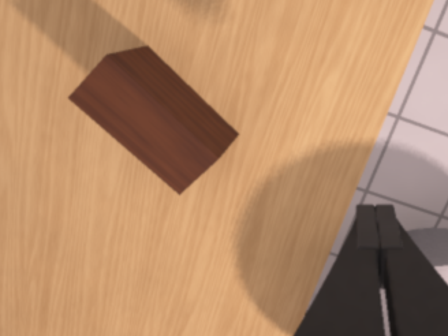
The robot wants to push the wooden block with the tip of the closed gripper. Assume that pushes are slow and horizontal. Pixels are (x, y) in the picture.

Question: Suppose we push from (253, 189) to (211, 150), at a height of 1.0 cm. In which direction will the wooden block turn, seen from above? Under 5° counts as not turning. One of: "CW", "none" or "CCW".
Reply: none
